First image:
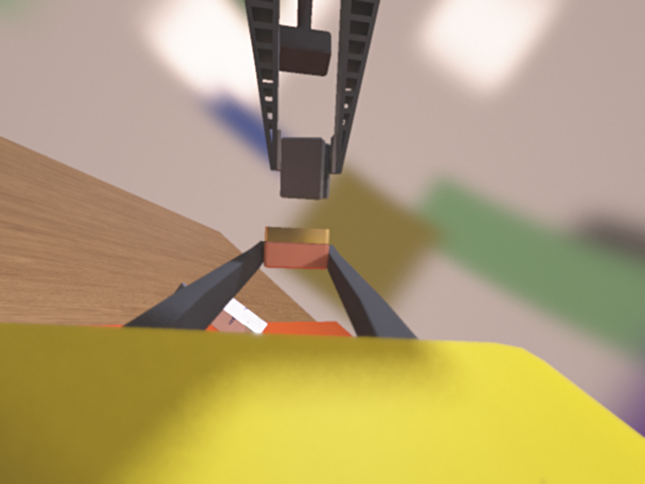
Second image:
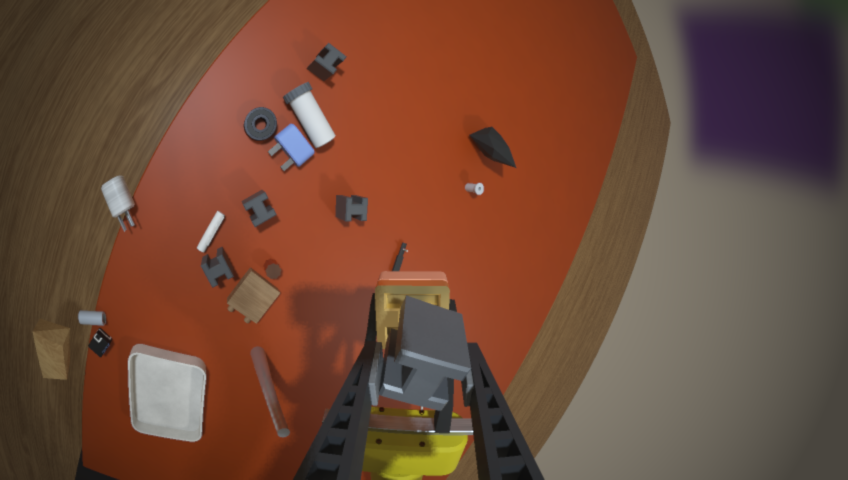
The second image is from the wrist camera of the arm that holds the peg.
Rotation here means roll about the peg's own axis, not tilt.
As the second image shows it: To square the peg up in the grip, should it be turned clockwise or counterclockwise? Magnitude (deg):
21° counterclockwise
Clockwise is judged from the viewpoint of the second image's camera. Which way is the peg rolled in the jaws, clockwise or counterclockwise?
Clockwise
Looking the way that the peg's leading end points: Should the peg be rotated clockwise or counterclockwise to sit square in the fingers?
Counterclockwise
